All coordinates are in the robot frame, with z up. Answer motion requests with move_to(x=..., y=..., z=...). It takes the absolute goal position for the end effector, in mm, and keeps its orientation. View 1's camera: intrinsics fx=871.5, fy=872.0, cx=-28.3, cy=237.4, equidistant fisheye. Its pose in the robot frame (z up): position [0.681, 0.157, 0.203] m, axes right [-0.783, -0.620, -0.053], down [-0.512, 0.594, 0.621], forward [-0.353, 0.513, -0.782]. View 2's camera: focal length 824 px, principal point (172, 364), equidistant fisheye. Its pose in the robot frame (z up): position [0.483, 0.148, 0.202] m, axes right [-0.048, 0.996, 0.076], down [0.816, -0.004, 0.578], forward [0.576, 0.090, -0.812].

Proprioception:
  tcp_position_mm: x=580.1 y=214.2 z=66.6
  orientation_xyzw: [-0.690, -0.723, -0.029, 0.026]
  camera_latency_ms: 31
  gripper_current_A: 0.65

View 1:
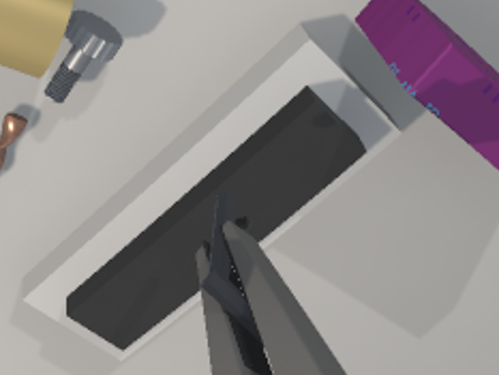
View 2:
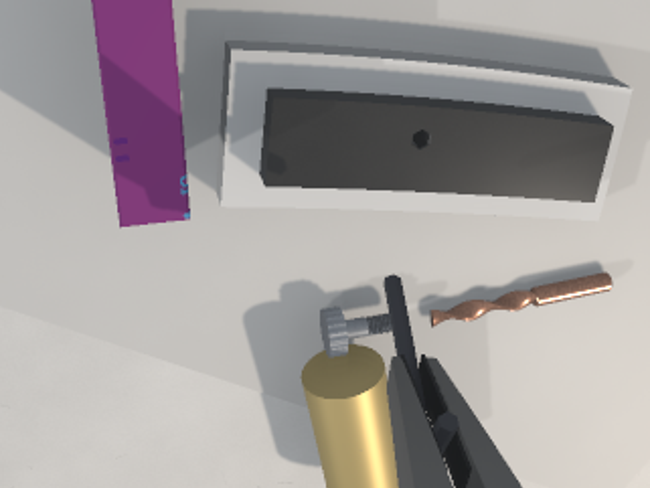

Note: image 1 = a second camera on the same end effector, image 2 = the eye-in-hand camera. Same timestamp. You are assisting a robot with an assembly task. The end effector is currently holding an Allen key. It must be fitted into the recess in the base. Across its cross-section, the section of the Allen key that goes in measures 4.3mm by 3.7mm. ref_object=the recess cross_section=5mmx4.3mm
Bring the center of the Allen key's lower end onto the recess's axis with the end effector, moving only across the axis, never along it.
move_to(x=553.6, y=225.2, z=66.6)

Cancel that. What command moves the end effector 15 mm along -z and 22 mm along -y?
move_to(x=580.1, y=192.2, z=51.6)

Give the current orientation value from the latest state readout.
[-0.690, -0.723, -0.029, 0.026]
